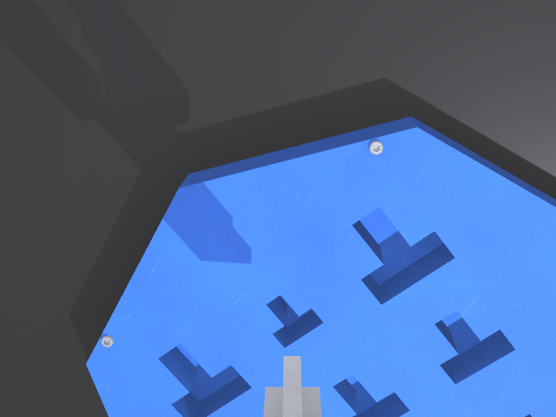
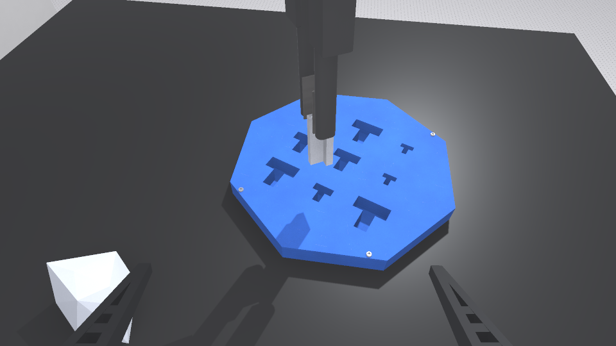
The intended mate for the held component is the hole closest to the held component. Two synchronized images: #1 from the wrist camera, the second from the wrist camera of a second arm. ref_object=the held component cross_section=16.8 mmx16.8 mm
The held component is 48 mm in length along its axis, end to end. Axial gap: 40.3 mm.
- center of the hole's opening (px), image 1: (288, 317)
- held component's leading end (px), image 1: (292, 378)
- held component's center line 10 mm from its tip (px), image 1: (292, 397)
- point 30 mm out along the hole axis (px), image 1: (282, 363)
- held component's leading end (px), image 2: (319, 160)
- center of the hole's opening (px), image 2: (320, 193)
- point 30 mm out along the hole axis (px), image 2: (321, 171)
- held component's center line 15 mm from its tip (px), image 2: (319, 147)
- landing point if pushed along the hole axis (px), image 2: (317, 190)
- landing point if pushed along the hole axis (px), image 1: (298, 315)
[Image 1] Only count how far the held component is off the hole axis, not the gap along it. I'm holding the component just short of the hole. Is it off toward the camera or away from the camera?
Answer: It's off toward the camera.
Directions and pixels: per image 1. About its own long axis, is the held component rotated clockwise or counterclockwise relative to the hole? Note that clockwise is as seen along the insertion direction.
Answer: clockwise
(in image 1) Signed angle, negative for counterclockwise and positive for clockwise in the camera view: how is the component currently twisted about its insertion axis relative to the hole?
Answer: 37.8°
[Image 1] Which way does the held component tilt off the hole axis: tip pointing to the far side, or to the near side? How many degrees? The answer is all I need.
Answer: far side, 1.3 degrees
